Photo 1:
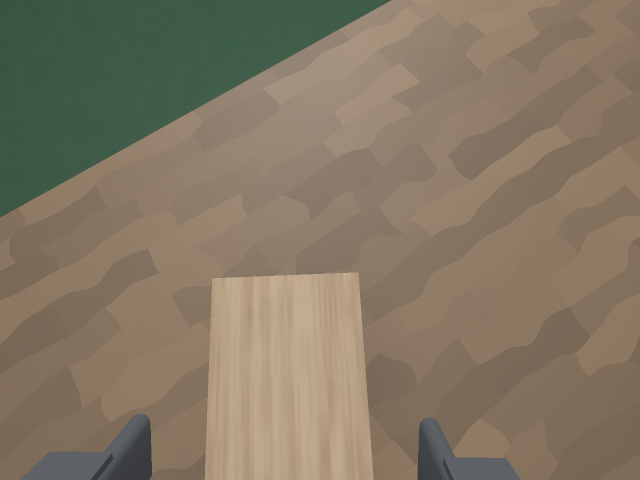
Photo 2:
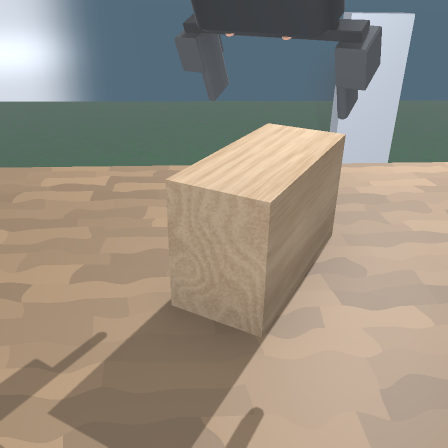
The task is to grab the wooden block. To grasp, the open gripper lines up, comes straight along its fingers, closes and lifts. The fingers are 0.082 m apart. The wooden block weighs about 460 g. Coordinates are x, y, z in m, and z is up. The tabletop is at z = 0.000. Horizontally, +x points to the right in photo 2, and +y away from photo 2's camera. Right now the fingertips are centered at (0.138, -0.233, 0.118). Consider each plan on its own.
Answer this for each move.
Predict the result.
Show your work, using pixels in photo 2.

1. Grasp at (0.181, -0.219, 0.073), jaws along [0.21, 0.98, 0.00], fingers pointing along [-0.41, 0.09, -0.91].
Open fingertips: (334, 183) and (333, 145)
Their height above the table: 0.073 m
Way in: clear.
The fingers overlap it by 0.014 m from their tips.
They meet a corner or a slope.
That's too steep for friction to hold.
Answer: It slips out as the fingers close.

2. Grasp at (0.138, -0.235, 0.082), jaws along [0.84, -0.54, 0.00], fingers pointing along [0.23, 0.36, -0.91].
Open fingertips: (223, 145) and (335, 167)
Their height above the table: 0.082 m
Way in: clear.
The fingers overlap it by 0.009 m from their tips.
Width at the pads: 0.063 m
Once gripped, the pads press on it about 5° from head-on.
Weight: about 460 g
Center of mass: (265, 213)
The pads can hold that.
Answer: It's held firmly, and lifts cleanly.

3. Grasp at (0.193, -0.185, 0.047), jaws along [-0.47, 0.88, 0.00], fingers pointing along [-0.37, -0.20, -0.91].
Open fingertips: (304, 163) and (374, 197)
Their height above the table: 0.047 m
Way in: clear.
The fingers overlap it by 0.016 m from their tips.
They meet a corner or a slope.
That's too steep for friction to hold.
Answer: It slips out as the fingers close.

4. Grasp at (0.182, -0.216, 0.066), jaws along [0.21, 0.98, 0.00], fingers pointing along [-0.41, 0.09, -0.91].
Open fingertips: (334, 192) and (334, 153)
Their height above the table: 0.066 m
Way in: clear.
The fingers overlap it by 0.020 m from their tips.
They meet a corner or a slope.
That's too steep for friction to hold.
Answer: It slips out as the fingers close.

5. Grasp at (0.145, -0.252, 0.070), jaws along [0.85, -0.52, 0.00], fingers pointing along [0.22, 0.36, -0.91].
Open fingertips: (233, 170) and (352, 196)
Their height above the table: 0.070 m
Way in: a finger hits the wooden block at (215, 155).
Answer: A finger hits the wooden block on the way in.
